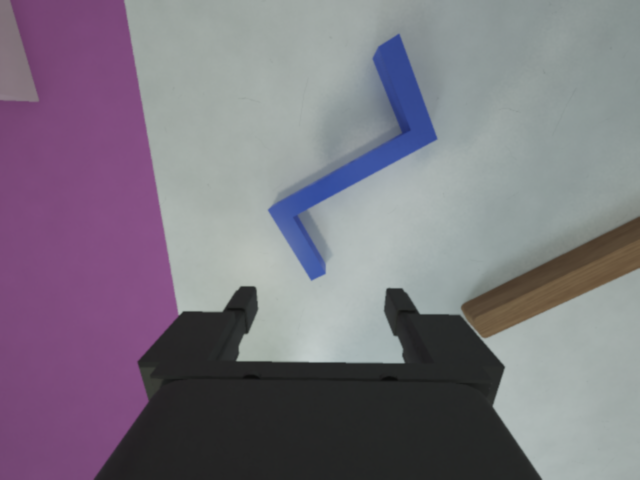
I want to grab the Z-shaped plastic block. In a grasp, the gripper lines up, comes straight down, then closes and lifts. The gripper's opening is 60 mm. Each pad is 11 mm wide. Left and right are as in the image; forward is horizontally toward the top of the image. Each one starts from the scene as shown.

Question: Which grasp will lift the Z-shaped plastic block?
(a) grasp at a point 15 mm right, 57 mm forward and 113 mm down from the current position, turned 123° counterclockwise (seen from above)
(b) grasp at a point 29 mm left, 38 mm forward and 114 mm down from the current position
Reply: (a)

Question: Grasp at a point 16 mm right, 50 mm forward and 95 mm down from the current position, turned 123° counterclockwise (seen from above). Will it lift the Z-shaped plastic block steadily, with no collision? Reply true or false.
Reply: false

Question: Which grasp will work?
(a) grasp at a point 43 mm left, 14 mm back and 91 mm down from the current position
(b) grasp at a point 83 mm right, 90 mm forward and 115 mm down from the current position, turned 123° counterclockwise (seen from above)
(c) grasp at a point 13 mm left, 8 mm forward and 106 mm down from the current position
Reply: (c)

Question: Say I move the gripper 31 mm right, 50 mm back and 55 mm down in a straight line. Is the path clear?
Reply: Yes
